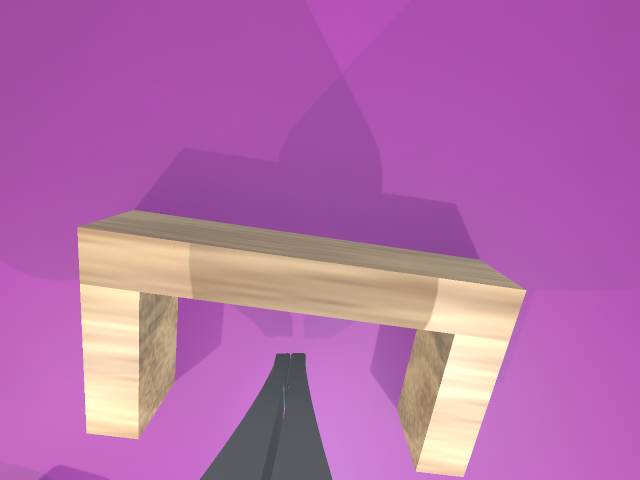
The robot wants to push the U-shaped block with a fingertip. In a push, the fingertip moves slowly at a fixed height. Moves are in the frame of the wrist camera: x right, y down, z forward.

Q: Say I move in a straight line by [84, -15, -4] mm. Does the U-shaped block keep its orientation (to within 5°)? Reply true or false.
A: false
